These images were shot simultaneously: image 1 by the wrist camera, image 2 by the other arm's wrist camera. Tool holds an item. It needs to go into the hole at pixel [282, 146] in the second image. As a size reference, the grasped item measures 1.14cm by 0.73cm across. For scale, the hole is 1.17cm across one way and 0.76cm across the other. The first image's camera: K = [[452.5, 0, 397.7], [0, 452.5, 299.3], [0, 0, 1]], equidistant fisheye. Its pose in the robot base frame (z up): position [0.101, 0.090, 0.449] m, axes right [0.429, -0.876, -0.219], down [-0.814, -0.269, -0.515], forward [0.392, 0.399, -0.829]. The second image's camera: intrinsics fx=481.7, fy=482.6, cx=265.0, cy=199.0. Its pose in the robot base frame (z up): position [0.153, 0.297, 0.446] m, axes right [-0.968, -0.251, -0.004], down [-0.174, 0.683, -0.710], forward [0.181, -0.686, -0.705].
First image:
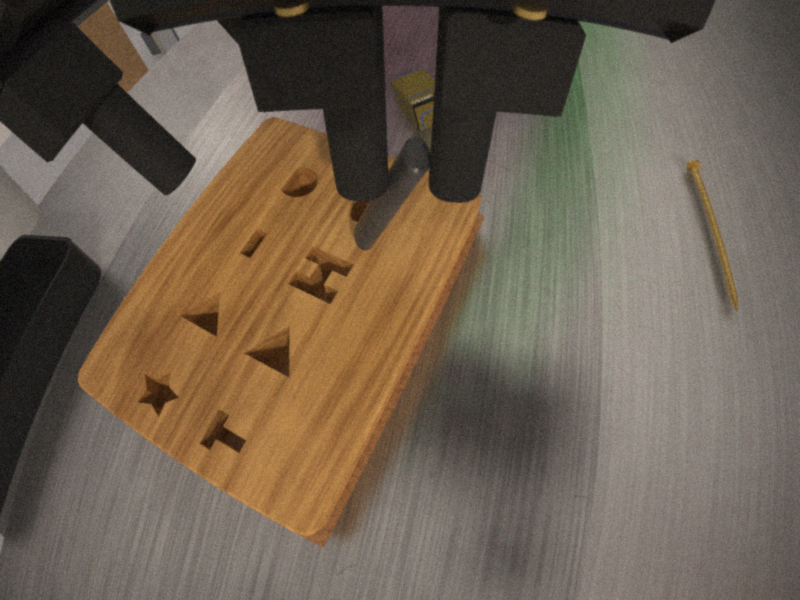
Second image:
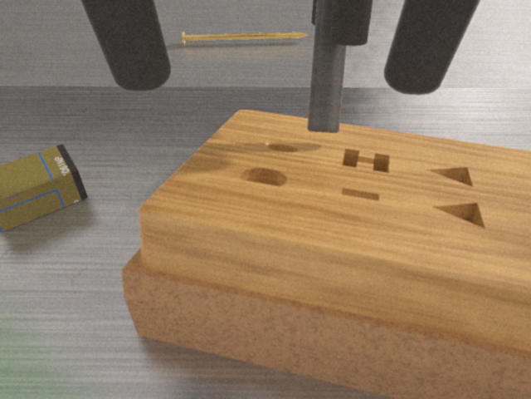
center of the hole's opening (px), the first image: (363, 207)
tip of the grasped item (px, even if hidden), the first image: (364, 235)
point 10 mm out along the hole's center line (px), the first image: (362, 189)
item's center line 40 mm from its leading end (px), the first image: (413, 161)
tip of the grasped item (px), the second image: (322, 132)
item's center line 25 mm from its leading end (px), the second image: (329, 57)
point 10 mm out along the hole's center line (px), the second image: (284, 119)
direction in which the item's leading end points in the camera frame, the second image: [-0.06, 0.98, 0.17]
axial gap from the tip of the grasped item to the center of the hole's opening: 0.49 cm
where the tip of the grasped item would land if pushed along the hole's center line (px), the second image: (321, 145)
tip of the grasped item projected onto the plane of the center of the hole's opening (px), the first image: (364, 243)

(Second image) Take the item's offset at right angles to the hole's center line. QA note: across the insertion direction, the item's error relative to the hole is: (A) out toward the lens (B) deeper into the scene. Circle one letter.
B

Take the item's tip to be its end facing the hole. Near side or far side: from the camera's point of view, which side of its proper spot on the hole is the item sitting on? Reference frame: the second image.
Far side

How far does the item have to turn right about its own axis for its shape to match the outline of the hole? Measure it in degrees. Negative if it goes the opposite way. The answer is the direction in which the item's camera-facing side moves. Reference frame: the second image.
-24

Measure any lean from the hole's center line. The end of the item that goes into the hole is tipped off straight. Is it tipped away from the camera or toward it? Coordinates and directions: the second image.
toward

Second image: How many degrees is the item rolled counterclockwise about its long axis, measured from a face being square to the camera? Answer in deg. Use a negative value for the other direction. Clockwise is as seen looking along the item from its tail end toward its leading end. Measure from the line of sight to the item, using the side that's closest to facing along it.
18

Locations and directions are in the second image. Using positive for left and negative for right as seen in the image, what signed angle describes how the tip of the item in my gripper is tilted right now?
-2°

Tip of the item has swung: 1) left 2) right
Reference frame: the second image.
2

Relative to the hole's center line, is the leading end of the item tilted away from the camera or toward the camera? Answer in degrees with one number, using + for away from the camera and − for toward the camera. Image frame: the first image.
5

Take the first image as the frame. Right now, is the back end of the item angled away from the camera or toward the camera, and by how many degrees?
Toward the camera, 5 degrees

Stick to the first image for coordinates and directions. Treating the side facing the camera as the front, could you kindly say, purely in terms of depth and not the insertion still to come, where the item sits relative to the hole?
In front of it

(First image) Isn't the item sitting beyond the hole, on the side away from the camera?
No
